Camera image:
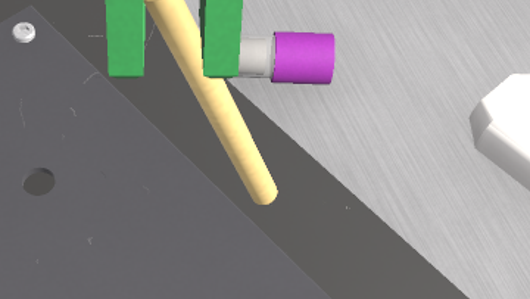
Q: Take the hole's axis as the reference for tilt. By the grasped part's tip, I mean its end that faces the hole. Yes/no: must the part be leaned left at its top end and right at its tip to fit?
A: no
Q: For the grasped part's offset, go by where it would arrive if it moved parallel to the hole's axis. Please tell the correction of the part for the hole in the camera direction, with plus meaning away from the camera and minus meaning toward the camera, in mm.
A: +6.9 mm
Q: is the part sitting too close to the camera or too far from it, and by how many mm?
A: too close to the camera, 6.9 mm
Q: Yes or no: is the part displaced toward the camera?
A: Yes
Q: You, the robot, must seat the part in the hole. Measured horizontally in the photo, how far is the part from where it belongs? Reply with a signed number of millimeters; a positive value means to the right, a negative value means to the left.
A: +37.0 mm
